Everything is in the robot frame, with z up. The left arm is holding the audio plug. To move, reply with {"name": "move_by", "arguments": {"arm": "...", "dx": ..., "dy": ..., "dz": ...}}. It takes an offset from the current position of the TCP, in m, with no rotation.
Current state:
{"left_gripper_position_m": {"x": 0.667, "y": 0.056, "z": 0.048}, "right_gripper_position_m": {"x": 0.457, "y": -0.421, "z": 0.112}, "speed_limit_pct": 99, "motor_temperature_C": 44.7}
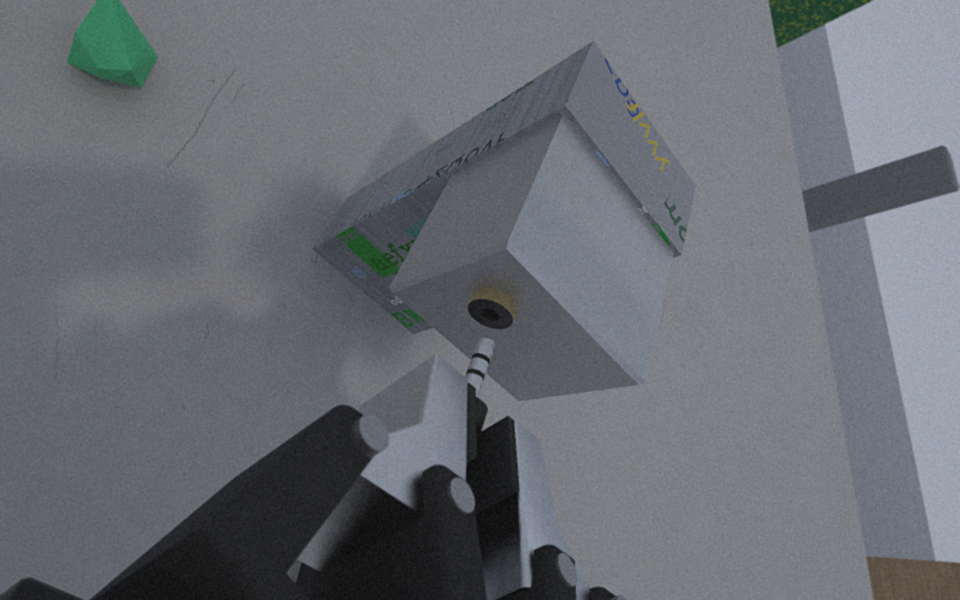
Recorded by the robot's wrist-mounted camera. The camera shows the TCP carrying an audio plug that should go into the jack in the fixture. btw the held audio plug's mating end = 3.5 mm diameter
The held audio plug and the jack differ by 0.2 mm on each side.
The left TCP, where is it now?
{"x": 0.667, "y": 0.056, "z": 0.048}
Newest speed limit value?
99%
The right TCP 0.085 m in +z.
{"name": "move_by", "arguments": {"arm": "right", "dx": 0.000, "dy": 0.000, "dz": 0.085}}
